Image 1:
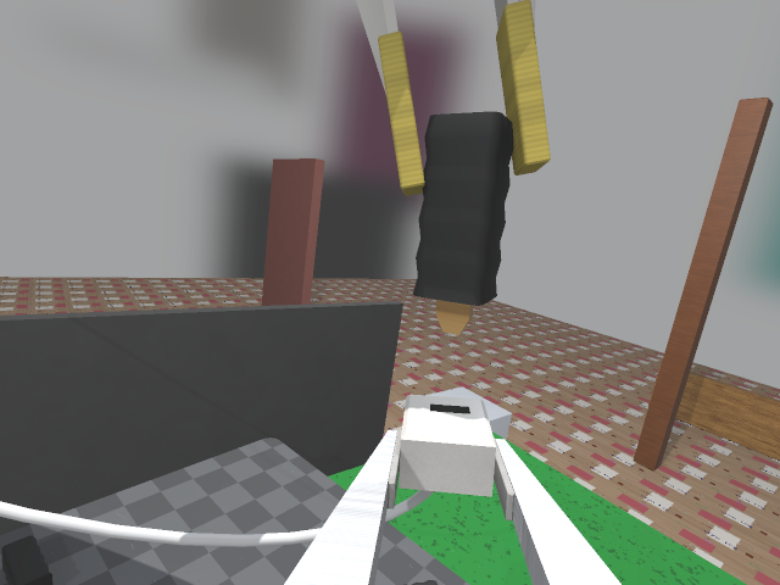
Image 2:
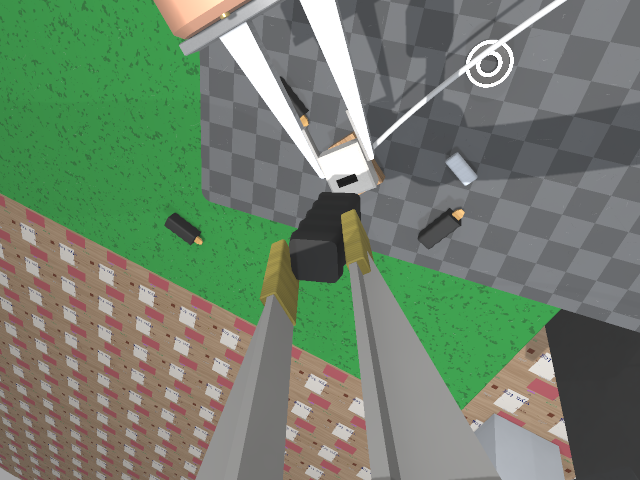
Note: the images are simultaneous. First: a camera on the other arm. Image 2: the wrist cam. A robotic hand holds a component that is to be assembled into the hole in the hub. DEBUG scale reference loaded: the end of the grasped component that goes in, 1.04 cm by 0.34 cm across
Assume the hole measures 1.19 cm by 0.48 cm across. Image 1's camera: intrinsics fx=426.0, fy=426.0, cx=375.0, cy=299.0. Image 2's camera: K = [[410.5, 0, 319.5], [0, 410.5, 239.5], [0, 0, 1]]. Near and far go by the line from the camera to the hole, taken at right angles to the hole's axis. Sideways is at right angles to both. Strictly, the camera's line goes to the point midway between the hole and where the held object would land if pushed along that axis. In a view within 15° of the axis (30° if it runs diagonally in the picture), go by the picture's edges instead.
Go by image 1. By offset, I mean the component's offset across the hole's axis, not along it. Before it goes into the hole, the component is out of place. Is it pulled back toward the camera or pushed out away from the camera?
Pushed out
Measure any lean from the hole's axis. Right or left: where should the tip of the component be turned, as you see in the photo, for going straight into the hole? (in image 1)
right
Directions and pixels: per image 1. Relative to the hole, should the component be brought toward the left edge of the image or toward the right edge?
It should be brought toward the right edge.
